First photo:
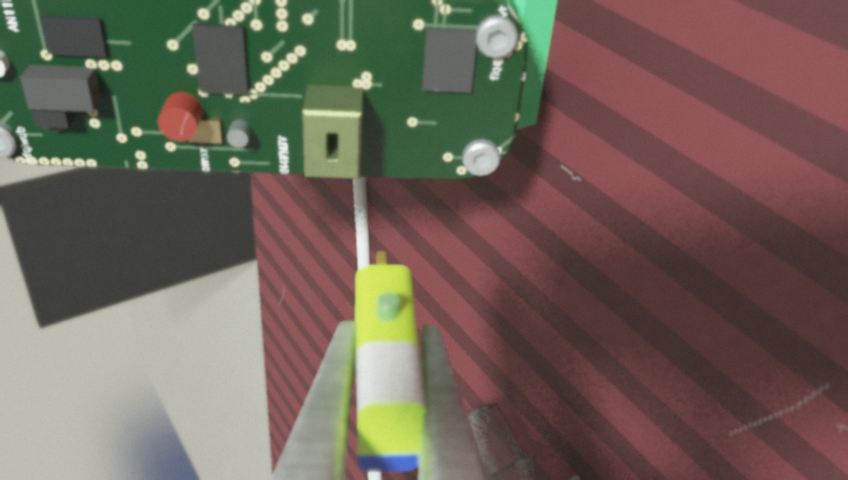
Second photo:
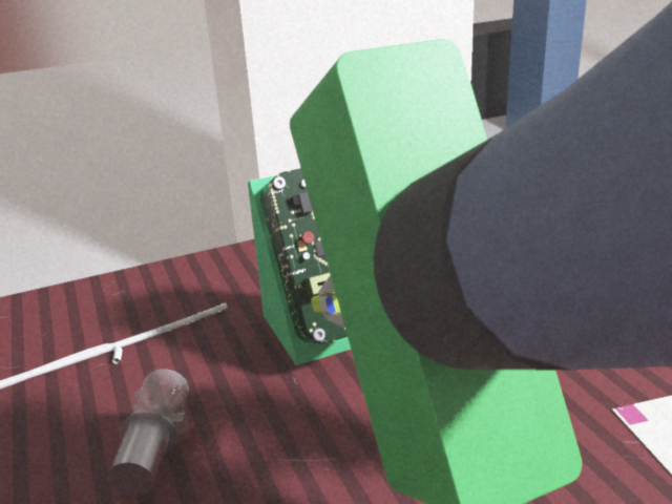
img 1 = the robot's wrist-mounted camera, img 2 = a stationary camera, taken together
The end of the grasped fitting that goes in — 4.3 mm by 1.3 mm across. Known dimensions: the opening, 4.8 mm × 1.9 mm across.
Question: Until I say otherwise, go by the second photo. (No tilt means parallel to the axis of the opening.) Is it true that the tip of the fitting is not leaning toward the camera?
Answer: Yes
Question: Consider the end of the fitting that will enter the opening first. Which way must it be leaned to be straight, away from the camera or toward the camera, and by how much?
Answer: Toward the camera, 2°
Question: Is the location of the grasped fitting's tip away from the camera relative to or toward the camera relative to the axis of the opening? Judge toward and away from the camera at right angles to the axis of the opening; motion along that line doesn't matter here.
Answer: Toward
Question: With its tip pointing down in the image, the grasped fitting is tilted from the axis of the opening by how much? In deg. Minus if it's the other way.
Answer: -3
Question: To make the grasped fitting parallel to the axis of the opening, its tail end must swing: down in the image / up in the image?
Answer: Up
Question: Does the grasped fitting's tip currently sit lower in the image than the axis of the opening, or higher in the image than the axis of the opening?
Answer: Lower
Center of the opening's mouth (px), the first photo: (332, 147)
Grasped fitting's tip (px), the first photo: (380, 262)
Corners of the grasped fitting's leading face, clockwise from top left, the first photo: (376, 250), (386, 250), (385, 273), (375, 273)
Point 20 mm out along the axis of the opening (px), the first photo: (323, 224)
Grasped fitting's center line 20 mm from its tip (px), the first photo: (386, 368)
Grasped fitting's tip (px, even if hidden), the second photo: (320, 301)
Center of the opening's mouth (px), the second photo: (322, 283)
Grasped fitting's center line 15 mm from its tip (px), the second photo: (329, 301)
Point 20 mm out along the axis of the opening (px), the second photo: (334, 280)
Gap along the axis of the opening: 17.1 mm
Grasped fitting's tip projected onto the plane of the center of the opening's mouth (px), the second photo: (310, 303)
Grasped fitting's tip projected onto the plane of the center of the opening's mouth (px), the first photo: (381, 195)
